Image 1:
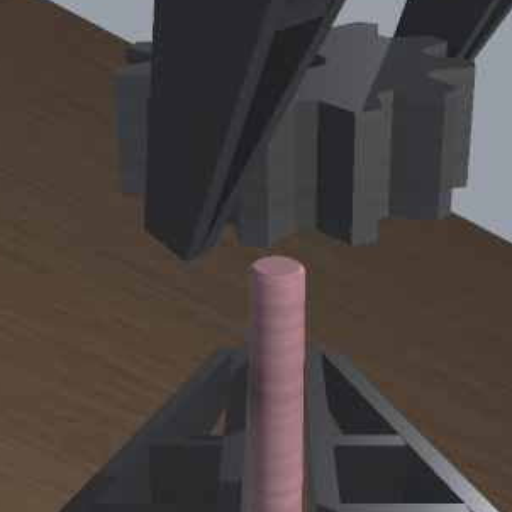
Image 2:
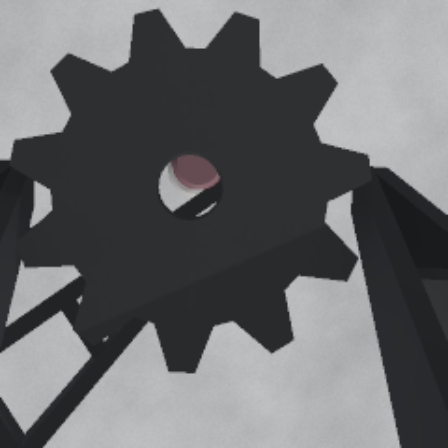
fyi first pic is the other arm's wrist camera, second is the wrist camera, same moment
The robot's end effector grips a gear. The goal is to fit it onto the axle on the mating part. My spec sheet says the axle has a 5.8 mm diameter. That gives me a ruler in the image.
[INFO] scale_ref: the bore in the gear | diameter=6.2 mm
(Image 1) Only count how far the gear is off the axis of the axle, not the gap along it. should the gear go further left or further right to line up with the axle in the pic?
further left
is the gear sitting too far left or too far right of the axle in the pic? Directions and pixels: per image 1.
too far right
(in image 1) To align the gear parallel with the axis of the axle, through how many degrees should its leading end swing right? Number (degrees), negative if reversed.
-0.1
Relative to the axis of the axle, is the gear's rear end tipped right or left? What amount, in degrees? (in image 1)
left, 0.1 degrees
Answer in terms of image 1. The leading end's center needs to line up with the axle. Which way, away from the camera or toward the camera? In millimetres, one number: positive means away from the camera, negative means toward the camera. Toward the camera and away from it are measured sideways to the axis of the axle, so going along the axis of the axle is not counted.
2.2
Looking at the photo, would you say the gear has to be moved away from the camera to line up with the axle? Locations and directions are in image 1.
Yes
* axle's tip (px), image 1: (276,265)
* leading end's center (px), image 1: (292,178)
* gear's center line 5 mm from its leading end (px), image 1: (292,128)
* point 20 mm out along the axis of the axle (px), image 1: (277,74)
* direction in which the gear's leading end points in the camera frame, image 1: [0.00, 0.90, 0.43]
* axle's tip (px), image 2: (198,162)
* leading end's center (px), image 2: (189,186)
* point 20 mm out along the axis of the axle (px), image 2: (200,159)
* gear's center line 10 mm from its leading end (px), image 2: (189,186)
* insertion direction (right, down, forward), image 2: [0.00, 0.13, 0.99]
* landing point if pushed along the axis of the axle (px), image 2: (189,185)
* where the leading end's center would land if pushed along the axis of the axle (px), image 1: (291,275)
